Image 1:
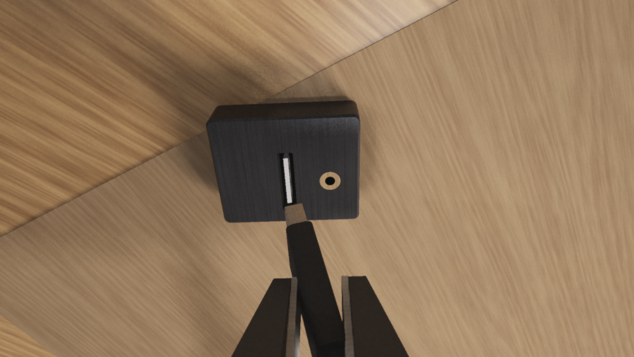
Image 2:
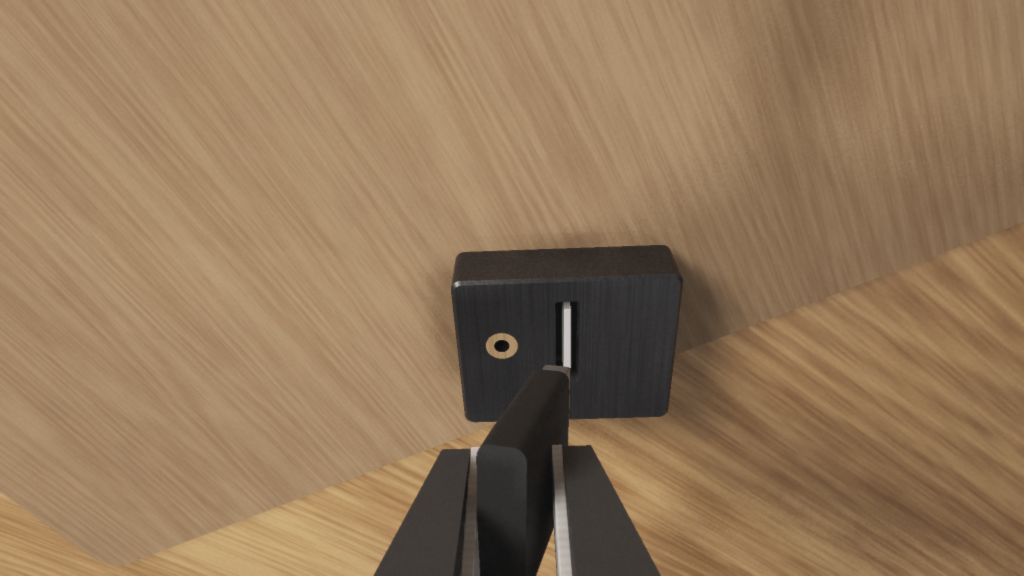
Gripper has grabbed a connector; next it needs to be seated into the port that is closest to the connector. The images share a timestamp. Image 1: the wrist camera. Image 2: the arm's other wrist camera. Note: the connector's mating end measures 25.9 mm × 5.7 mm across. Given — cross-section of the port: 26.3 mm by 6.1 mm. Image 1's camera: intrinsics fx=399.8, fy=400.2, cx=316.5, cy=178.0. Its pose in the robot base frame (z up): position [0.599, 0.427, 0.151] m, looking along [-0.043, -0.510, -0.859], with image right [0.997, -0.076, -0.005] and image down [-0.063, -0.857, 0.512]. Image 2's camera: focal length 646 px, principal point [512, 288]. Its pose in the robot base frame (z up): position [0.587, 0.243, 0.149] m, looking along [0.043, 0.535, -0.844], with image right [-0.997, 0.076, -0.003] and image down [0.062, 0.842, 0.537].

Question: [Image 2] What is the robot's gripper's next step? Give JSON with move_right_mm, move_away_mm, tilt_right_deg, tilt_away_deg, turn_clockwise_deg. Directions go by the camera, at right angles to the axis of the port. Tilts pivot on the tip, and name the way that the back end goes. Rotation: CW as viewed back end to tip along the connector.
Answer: {"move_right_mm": 4.3, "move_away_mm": 0.7, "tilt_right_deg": 13, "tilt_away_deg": 22, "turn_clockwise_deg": 0}
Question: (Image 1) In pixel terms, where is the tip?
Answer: [294, 226]
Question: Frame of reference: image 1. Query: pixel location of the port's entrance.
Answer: [287, 182]
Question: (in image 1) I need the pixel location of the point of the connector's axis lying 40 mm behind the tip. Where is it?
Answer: [327, 345]
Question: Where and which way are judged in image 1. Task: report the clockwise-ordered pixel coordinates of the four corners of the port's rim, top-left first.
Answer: [276, 153], [292, 152], [297, 209], [282, 209]
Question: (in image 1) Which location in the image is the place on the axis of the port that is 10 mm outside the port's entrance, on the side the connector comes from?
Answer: [285, 196]
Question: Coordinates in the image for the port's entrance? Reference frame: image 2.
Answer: [567, 343]
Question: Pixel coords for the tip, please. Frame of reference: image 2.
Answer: [556, 421]
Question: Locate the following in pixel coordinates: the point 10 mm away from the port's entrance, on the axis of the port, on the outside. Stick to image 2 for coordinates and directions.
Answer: [570, 368]
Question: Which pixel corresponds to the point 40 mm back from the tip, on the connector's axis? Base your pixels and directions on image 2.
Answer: [507, 518]
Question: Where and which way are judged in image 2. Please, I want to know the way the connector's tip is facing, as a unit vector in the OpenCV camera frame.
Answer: [0.27, -0.20, 0.94]
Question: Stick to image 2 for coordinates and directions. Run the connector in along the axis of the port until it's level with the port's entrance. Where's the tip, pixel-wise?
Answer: [550, 343]
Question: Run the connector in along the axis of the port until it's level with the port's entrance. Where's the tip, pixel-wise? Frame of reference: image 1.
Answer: [298, 182]
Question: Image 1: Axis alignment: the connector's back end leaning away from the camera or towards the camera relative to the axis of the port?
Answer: away
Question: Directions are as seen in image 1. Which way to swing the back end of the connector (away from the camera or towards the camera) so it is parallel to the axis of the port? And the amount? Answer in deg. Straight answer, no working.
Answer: towards, 18°
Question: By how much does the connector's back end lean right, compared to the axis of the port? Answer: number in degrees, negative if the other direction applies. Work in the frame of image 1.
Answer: 18
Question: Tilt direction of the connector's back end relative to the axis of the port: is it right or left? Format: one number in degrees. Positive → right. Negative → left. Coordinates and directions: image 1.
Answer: 18
